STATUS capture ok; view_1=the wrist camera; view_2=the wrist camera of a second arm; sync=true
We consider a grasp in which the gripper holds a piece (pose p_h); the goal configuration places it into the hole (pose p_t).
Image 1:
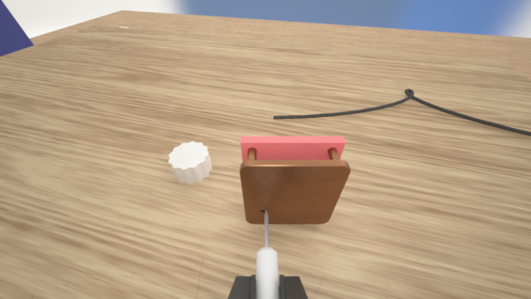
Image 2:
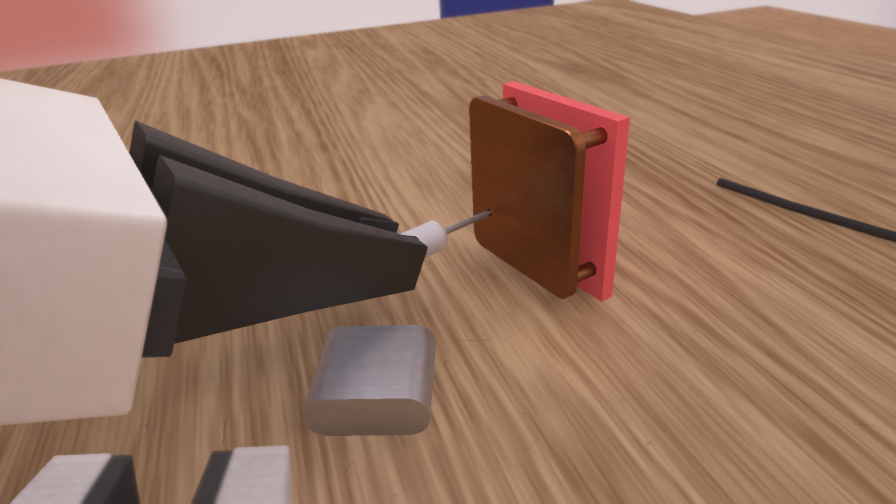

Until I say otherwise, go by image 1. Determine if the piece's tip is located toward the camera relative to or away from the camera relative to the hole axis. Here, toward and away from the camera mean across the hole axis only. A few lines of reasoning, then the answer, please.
Image 1: tip at x=266, y=210, hole at x=262, y=211
Image 2: tip at x=492, y=211, hole at x=489, y=212
Let g be the gap along the axis, d the offset away from image 1's camera, and s the offset to the right in image 1
s ≈ 2.0 mm
In image 1 it looks -0.6 mm out along the axis: 0.87 g + 0.49 d = -0.6
In image 2 it looks -0.1 mm across the axis (down is positive): 0.84 d + 0.54 s = -0.1
Solving: g = 0.1 mm, d = -1.4 mm
Answer: Toward
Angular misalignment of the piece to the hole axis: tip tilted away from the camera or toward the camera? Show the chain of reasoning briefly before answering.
If it were straight, the piece would be seen about 60° from end-on
It's seen about 64° from end-on
Its tail end leans 64 - 60 = 4° away from the camera, so its tip points toward the camera
Answer: Toward
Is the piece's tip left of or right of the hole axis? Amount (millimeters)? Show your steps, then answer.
Tip at x=266, y=210, hole at x=262, y=211
Gap along the axis ≈ 0.2 mm
Pushed straight in, it lands at x=266, y=209
Its miss has a component of 3.4 px right
Scale that way ≈ 1.67 px/mm
Offset = 3.4 / 1.67 = 2.0 mm
Answer: Right, 2.0 mm
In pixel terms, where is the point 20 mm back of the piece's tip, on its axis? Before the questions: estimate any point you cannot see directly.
x=266, y=245
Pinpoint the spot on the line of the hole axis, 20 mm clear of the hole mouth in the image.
x=262, y=245
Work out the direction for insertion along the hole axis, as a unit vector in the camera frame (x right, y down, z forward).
[0.00, -0.70, 0.71]
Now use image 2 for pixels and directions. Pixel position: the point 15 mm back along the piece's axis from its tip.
x=458, y=225
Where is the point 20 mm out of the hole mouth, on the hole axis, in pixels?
x=443, y=229
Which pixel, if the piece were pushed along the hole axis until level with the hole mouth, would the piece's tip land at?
x=492, y=211
